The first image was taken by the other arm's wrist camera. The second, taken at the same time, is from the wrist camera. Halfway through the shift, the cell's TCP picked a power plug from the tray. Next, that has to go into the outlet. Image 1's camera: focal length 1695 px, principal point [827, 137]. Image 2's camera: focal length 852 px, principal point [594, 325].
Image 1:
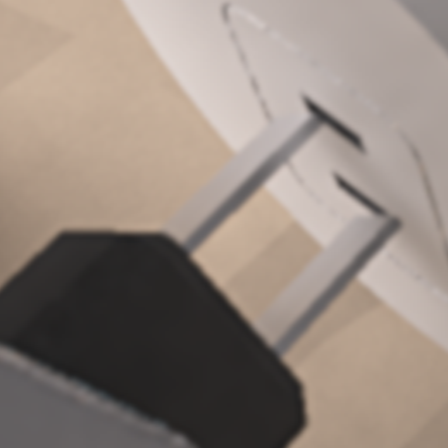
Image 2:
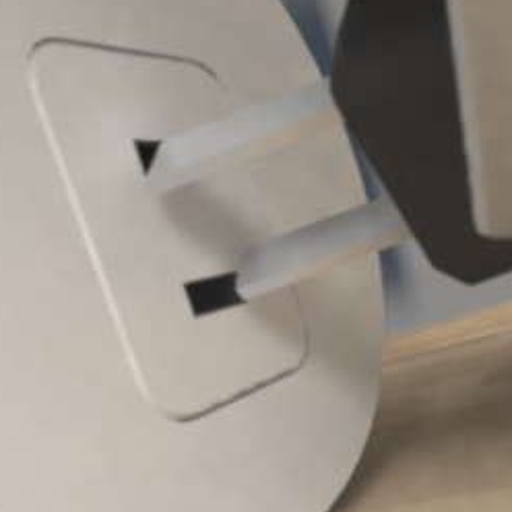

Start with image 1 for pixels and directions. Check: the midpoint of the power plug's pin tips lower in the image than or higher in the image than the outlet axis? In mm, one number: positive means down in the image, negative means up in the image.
0.0
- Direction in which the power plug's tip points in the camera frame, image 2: [-0.94, 0.33, 0.09]
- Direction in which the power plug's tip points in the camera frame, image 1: [0.49, -0.66, 0.57]
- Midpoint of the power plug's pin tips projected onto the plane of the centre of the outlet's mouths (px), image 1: [348, 163]
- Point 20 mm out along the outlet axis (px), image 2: [389, 166]
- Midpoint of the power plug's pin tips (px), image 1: [342, 168]
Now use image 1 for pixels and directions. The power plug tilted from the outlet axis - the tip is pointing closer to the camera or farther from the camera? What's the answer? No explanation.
Farther
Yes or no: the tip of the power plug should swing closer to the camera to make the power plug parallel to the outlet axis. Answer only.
Yes
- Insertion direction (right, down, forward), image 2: [-0.95, 0.23, 0.23]
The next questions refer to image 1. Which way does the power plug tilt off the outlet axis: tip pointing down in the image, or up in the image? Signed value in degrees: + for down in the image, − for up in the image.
-5
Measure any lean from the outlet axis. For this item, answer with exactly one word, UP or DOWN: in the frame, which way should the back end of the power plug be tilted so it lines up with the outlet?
UP
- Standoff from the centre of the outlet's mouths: 0.8 mm
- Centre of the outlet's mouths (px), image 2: [193, 226]
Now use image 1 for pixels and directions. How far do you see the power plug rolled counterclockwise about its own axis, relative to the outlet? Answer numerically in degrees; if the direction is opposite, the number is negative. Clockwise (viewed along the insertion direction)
35
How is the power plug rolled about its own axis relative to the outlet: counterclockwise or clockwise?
Counterclockwise
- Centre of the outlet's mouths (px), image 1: [348, 162]
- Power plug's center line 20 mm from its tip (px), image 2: [403, 147]
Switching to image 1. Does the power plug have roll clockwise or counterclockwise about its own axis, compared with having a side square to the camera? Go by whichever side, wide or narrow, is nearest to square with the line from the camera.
Clockwise
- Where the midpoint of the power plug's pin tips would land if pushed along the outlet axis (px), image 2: [193, 227]
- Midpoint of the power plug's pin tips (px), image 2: [200, 225]
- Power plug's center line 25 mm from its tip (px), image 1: [152, 363]
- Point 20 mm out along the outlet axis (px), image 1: [180, 307]
